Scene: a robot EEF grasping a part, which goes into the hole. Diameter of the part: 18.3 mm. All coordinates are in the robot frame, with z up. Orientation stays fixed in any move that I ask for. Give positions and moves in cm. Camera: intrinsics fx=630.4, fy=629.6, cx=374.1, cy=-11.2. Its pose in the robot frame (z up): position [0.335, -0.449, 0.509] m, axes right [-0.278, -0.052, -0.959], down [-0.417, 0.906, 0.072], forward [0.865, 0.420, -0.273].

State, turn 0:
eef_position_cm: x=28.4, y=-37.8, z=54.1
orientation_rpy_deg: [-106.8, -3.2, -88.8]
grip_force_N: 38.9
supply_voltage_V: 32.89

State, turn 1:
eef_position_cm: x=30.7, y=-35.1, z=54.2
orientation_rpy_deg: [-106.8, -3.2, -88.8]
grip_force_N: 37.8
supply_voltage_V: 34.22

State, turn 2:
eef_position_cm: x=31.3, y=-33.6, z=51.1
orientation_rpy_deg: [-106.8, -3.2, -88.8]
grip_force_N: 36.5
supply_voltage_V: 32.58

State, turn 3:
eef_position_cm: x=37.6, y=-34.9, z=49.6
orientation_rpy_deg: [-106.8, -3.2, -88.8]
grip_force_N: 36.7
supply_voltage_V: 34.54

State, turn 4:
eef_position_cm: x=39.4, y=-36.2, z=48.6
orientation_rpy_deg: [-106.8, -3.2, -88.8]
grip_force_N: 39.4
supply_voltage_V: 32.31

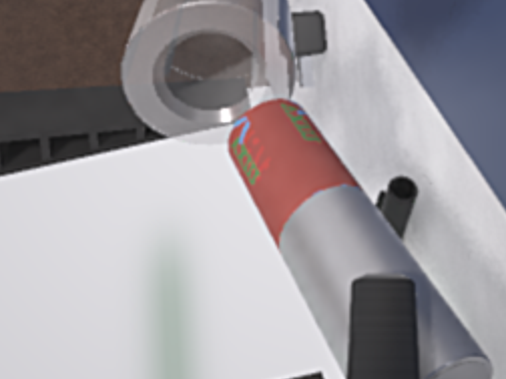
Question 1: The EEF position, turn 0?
x=28.4, y=-37.8, z=54.1

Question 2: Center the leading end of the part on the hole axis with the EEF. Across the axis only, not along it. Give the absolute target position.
x=39.5, y=-37.3, z=49.8
